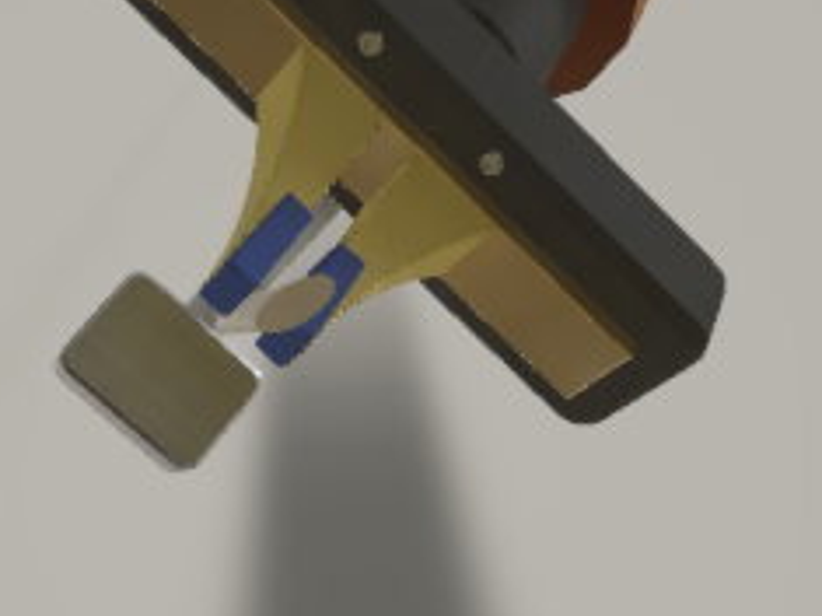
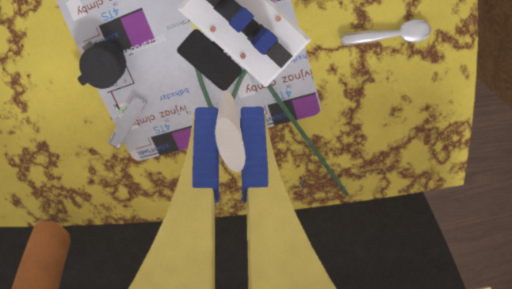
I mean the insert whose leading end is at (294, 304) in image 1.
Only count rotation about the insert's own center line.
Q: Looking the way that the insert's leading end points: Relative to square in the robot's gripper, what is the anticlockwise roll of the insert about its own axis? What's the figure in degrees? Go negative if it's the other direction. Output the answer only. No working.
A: +17
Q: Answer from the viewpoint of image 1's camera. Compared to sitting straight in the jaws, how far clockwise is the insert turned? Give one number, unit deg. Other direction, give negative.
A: +17
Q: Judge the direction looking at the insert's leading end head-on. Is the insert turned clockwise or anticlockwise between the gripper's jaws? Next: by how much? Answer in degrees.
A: 17° clockwise
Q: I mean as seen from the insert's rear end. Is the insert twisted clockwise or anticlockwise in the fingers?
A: Anticlockwise
